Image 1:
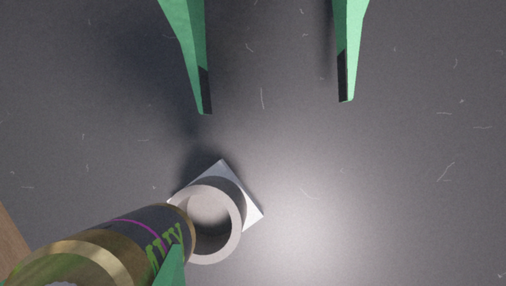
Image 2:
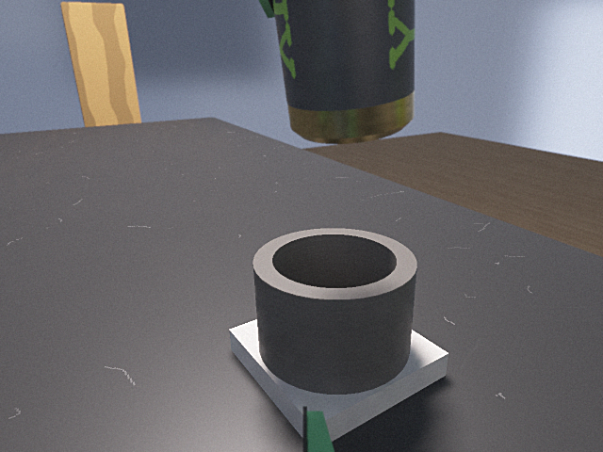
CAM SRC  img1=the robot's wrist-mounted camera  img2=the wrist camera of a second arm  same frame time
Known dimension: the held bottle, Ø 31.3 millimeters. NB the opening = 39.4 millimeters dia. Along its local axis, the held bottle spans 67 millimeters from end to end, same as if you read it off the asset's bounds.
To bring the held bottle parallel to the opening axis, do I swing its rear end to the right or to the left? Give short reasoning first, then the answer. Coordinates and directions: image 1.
Leading end at (161, 237)
30 mm back along its center line: (125, 266)
If it were straight, that would be at (116, 279)
The difference has a component of 8.2 px to the right
At about 2.96 px/mm, that's 8.2 / 2.96 = 2.8 mm
Its rear end leans asin(2.8 / 30) = 5° that way, so its leading end points to the left
Answer: left
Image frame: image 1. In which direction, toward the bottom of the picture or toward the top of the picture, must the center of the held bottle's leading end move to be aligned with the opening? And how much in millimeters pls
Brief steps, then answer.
Leading end at (161, 237), opening at (201, 225)
Gap along the axis ≈ 42.9 mm
Pushed straight in, it lands at (194, 207)
Its miss has a component of 17.7 px toward the top of the picture
Scale that way ≈ 1.56 px/mm
Offset = 17.7 / 1.56 = 11.3 mm
Answer: 11.3 mm down
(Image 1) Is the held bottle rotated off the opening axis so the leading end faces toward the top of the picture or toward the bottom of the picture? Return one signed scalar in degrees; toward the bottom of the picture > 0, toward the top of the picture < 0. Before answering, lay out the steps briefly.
Leading end at (161, 237)
30 mm back along its center line: (125, 266)
If it were straight, that would be at (116, 279)
The difference has a component of 12.4 px toward the top of the picture
At about 3.04 px/mm, that's 12.4 / 3.04 = 4.1 mm
Its rear end leans asin(4.1 / 30) = 8° that way, so its leading end points toward the bottom of the picture
Answer: +8
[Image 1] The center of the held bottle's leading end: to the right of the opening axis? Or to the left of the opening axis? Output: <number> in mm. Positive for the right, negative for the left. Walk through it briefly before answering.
Leading end at (161, 237), opening at (201, 225)
Gap along the axis ≈ 42.9 mm
Pushed straight in, it lands at (194, 207)
Its miss has a component of 6.8 px to the left
Scale that way ≈ 1.54 px/mm
Offset = 6.8 / 1.54 = 4.4 mm
Answer: -4.4
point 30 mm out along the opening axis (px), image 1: (182, 248)
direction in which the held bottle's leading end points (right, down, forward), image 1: [0.00, 0.09, 1.00]
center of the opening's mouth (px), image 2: (333, 257)
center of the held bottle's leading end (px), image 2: (351, 126)
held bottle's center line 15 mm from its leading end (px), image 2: (347, 65)
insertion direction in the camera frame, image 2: [0.02, 0.93, 0.36]
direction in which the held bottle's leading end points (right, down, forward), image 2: [0.12, 0.87, 0.48]
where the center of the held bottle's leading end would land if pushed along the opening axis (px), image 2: (348, 274)
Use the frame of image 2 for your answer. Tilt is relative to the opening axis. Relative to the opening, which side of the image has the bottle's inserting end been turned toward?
Right
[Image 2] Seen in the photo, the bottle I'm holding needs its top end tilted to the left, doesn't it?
No
